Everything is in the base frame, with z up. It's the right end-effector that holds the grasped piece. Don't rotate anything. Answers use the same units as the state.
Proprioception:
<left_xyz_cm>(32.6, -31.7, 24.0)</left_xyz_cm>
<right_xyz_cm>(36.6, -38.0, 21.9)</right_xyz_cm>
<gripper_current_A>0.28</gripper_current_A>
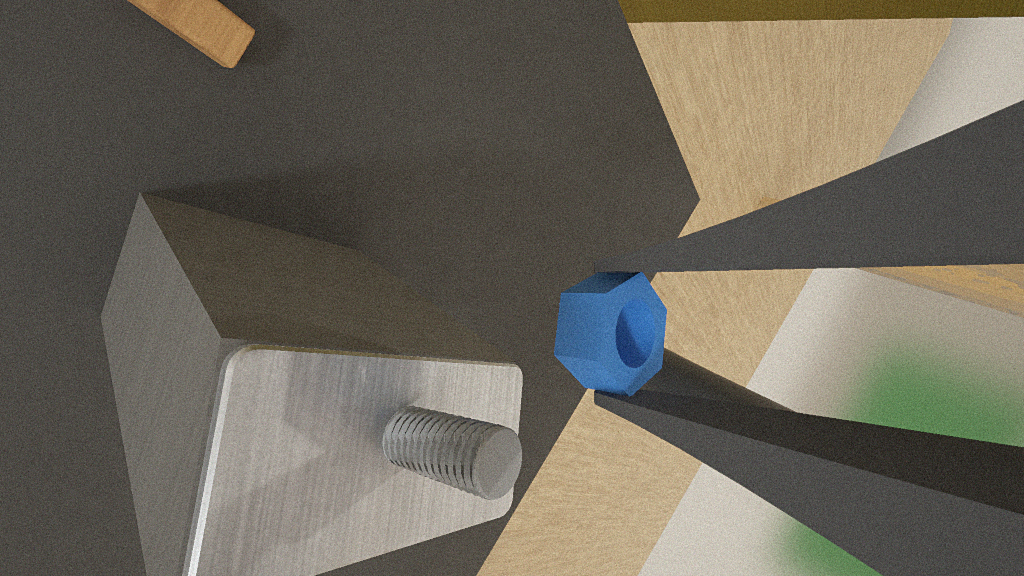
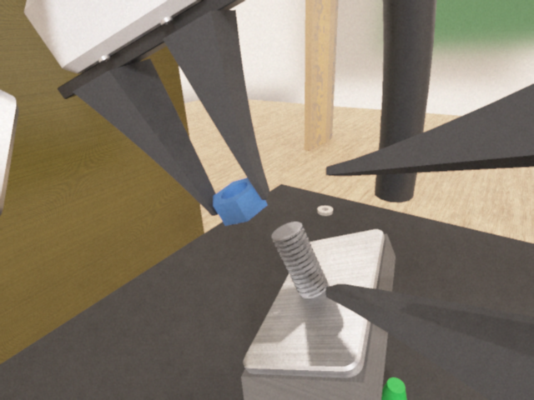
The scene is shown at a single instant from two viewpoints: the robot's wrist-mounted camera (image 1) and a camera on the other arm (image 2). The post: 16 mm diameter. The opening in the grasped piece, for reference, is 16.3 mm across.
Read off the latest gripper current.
0.28 A
